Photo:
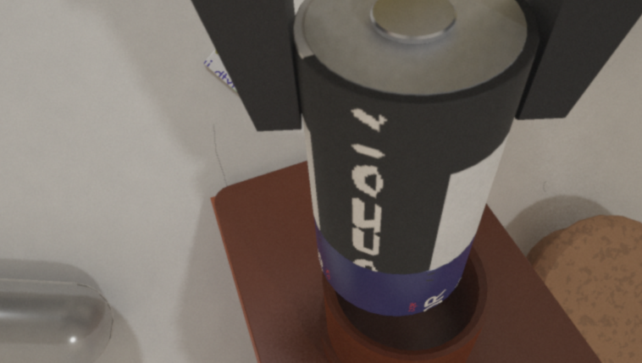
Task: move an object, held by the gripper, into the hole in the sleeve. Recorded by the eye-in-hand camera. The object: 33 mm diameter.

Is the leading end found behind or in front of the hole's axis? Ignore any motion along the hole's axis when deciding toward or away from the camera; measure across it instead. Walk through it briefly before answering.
Leading end at (390, 247), hole at (405, 275)
Gap along the axis ≈ 8.5 mm
Pushed straight in, it lands at (388, 265)
Its miss has a component of 7.8 px away from the viewer
Scale that way ≈ 3.77 px/mm
Offset = 7.8 / 3.77 = 2.1 mm
Answer: Behind
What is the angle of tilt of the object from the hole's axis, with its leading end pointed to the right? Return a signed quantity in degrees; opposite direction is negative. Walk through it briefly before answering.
Leading end at (390, 247)
50 mm back along its center line: (406, 80)
If it were straight, that would be at (406, 80)
The difference has a component of 0.0 px to the right
At about 6.63 px/mm, that's 0.0 / 6.63 = 0.0 mm
Its tail end leans asin(0.0 / 50) = 0° that way
Answer: 0
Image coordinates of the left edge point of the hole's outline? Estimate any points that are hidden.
(334, 264)
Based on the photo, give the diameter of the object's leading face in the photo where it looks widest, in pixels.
148 px
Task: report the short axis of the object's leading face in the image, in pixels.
126 px
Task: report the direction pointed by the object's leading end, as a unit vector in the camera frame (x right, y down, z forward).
[0.07, 0.64, 0.77]
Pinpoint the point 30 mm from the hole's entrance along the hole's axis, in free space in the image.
(417, 202)
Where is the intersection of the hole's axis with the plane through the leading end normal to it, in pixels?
(408, 257)
